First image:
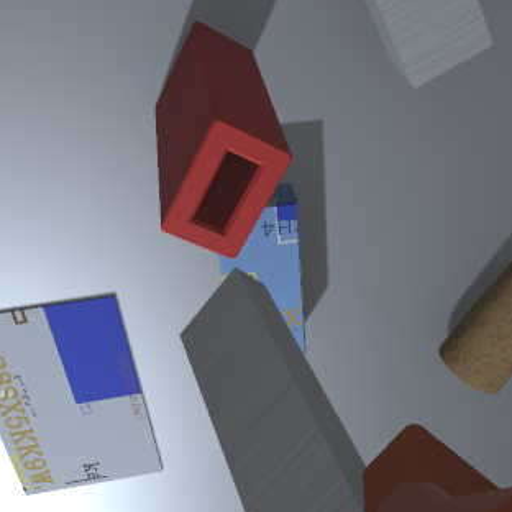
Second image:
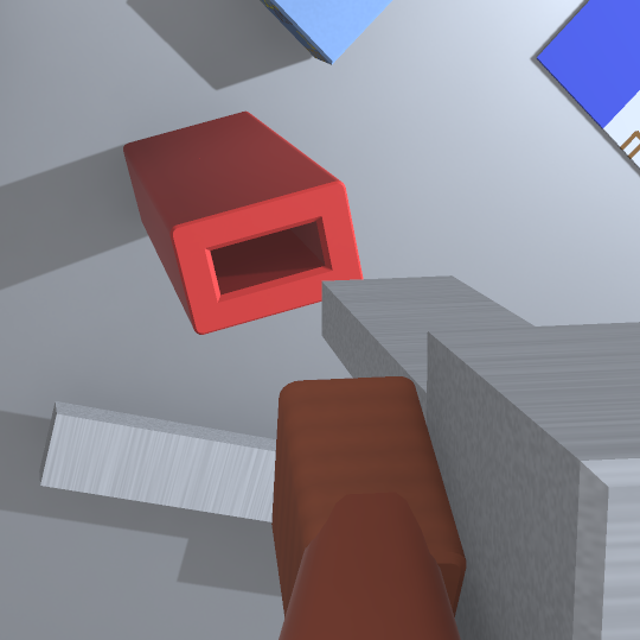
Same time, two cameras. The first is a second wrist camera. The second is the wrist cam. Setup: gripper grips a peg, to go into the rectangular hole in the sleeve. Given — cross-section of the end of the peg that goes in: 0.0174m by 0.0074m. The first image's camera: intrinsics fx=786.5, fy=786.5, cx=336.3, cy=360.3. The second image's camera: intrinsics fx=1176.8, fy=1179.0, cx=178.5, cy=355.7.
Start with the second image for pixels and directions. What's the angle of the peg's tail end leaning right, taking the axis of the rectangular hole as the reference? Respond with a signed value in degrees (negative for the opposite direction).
-6
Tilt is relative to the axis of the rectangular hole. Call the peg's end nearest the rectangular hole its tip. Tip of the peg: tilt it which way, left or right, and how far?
6° to the left
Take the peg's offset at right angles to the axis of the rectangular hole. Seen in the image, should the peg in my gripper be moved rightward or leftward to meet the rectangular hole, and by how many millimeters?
Leftward, 8.6 mm
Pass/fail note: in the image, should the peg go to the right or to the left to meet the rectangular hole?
To the left
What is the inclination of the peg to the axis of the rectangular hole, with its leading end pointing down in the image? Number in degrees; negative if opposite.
+7
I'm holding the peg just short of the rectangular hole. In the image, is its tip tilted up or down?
Down
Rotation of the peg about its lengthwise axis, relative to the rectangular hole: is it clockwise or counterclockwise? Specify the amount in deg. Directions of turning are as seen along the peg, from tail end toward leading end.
Clockwise, 12°
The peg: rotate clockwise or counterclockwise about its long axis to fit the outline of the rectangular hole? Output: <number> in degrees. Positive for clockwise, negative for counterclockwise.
-12
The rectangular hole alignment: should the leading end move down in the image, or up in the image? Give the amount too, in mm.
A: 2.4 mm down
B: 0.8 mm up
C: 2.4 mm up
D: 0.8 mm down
A
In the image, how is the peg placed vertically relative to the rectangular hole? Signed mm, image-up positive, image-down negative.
+2.4 mm
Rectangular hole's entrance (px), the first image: (226, 193)
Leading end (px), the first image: (222, 309)
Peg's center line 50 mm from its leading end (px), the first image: (307, 494)
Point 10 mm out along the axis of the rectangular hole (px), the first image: (230, 214)
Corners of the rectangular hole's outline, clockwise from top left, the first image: (228, 151), (260, 166), (224, 232), (192, 219)
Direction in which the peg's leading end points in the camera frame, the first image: [-0.35, -0.58, 0.73]
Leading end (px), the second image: (386, 305)
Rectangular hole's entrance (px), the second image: (269, 259)
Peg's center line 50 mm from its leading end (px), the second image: (499, 405)
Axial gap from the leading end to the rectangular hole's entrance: 33.4 mm
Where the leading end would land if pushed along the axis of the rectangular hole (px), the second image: (322, 243)
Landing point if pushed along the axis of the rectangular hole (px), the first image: (209, 227)
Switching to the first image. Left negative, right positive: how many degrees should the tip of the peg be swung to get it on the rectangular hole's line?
9°
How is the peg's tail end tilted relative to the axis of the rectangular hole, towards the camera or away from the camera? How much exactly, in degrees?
Away, 1°
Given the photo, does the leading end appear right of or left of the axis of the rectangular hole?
Left
